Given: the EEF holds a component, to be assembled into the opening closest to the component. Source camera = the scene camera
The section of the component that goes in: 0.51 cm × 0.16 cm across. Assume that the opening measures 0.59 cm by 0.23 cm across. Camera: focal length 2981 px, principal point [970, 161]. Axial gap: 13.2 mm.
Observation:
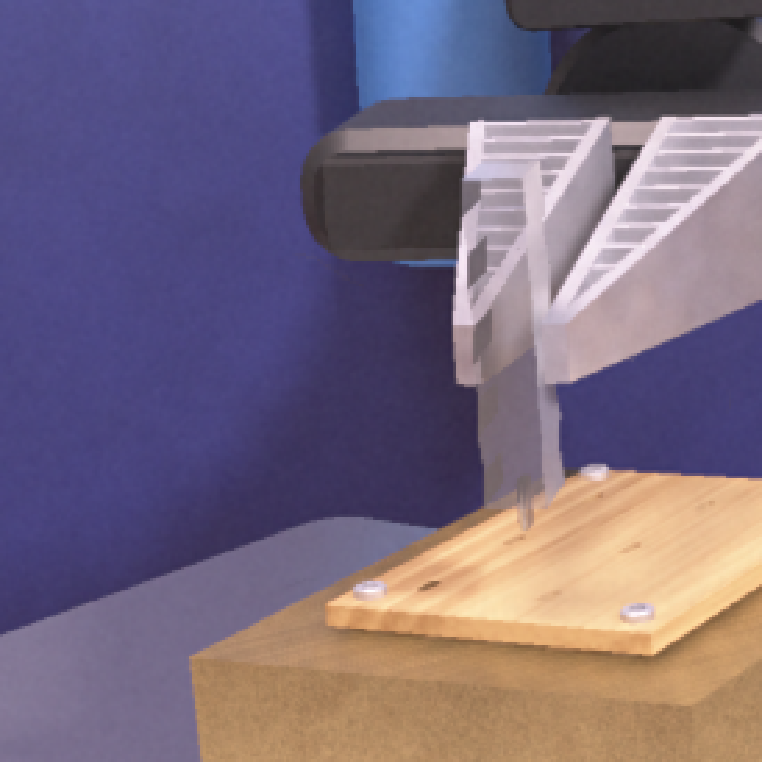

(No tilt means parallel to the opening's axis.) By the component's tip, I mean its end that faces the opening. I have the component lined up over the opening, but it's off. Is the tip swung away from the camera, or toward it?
Away from the camera.
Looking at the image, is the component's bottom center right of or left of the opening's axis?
Left
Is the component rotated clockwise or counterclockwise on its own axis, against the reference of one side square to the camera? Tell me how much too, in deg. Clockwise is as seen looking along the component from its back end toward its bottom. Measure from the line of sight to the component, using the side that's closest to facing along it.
Can't tell exactly from this view: somewhere between 51.0° clockwise and 9.0° clockwise. A closer look or another angle would help.
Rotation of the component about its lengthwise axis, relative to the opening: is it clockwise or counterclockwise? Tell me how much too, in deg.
Unclear from this view: somewhere between 7.0° counterclockwise and 49.0° counterclockwise. I'd look again from closer, or from another side.
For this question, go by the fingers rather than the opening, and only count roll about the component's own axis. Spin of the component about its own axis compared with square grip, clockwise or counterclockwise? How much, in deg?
Unclear from this view: somewhere between 18.0° clockwise and 25.0° counterclockwise. A closer look or another angle would help.
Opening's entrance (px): [548, 595]
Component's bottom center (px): [527, 526]
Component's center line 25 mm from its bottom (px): [516, 383]
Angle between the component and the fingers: 90.0°
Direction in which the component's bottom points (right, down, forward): [0.04, 0.98, 0.21]
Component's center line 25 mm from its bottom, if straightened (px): [513, 381]
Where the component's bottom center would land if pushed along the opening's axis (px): [533, 601]
